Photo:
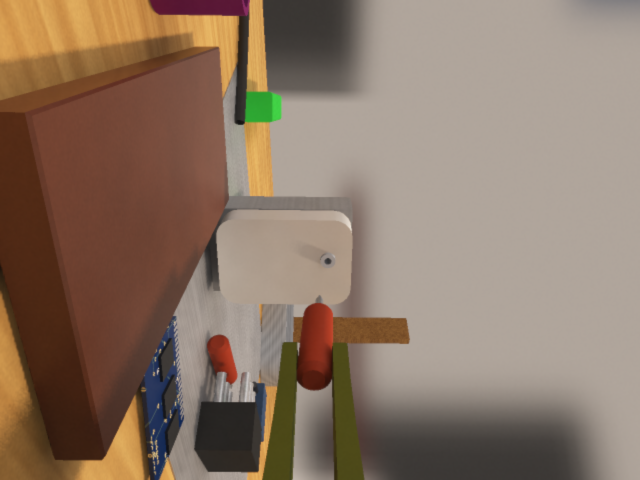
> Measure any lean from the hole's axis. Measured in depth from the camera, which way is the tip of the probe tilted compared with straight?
Away from the camera
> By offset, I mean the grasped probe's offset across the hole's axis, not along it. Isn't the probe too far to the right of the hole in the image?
No
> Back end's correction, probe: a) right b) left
a
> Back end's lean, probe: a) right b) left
b
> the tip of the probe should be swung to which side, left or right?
left
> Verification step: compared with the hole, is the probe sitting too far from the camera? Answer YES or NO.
NO
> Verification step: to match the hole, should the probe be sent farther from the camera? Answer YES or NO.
YES
